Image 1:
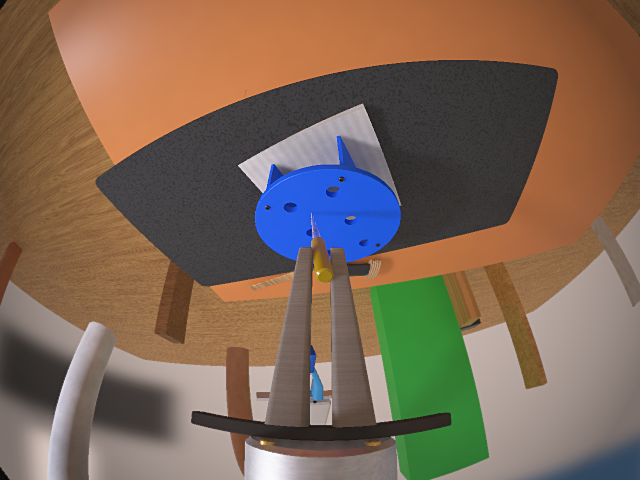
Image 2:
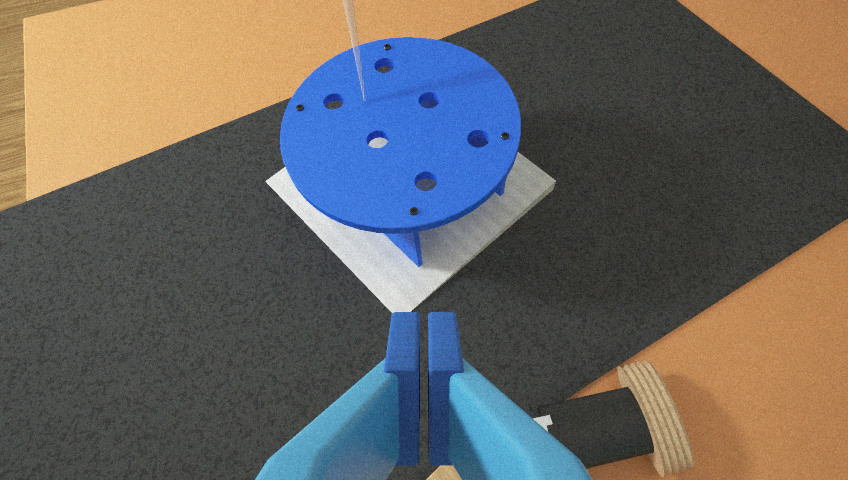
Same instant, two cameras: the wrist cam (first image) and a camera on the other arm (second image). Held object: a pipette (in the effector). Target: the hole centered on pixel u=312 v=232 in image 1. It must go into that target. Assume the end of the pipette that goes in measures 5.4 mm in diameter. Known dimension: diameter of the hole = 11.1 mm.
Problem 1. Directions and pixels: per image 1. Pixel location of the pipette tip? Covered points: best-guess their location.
[311, 213]

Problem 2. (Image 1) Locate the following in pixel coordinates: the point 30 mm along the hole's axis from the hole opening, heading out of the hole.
[312, 263]

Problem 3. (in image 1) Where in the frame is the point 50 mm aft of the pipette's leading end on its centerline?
[317, 239]

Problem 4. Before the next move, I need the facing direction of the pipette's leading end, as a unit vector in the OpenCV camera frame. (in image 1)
[-0.14, -0.41, 0.90]

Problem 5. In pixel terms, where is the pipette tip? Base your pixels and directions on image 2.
[365, 101]

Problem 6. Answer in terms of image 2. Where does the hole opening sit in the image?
[377, 139]

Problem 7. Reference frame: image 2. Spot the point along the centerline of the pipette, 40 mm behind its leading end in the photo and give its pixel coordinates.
[351, 20]

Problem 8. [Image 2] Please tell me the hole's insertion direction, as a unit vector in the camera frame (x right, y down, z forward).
[0.05, 0.46, 0.89]

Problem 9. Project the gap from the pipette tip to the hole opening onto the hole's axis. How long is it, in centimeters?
0.0 cm

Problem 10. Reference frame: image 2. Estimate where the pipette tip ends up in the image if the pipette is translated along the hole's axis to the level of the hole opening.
[365, 102]

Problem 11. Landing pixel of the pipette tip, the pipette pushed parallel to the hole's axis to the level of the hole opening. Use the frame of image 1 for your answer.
[311, 212]

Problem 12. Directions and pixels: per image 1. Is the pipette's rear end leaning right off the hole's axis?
Yes

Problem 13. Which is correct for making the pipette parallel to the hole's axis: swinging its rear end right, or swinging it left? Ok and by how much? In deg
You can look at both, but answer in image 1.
Left, 4°

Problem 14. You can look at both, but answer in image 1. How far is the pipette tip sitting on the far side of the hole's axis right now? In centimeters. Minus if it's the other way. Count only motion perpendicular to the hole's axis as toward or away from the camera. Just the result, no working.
-2.6

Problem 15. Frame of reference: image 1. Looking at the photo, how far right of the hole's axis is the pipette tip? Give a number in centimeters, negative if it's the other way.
-0.1

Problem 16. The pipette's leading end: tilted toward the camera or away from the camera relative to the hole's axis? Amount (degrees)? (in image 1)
Away, 29°
